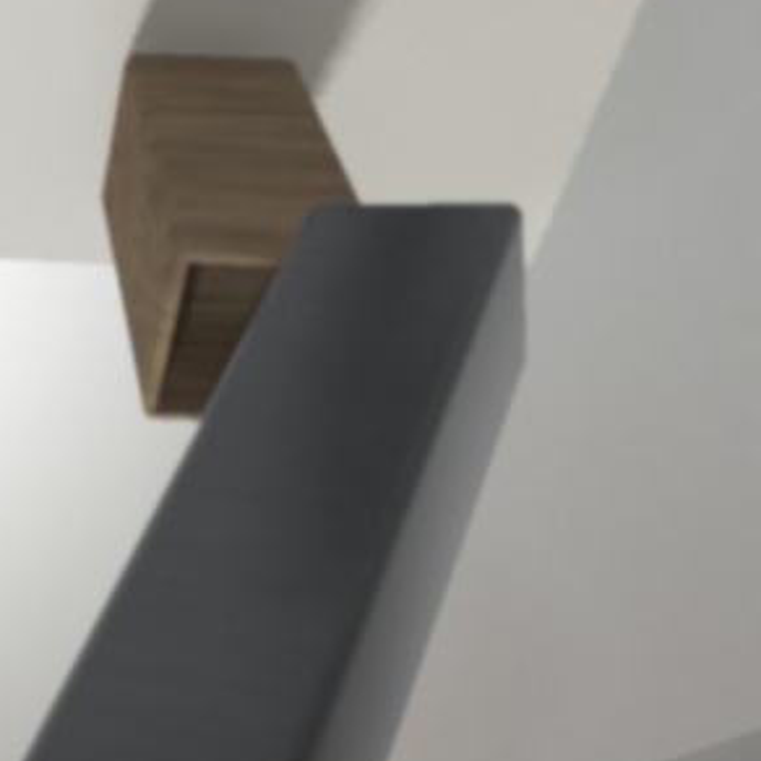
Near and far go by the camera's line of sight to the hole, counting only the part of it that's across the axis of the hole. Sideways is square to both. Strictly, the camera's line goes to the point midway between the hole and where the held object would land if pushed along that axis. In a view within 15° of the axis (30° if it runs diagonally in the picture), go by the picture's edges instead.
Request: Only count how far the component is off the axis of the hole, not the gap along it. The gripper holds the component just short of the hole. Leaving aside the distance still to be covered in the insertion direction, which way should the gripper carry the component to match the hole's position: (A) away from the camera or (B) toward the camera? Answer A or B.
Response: A
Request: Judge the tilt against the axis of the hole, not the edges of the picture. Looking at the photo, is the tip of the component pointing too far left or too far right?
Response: It's pointing too far right.
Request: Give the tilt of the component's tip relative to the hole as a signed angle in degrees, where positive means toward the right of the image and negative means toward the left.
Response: +27°
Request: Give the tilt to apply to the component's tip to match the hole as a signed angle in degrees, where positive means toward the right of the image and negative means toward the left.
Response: -27°
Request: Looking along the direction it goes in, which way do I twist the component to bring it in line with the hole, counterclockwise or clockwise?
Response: Twist it 21° clockwise.
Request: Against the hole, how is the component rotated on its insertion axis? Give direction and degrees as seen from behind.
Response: Anticlockwise 21°
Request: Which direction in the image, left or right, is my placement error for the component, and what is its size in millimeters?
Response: Right, 16.5 mm
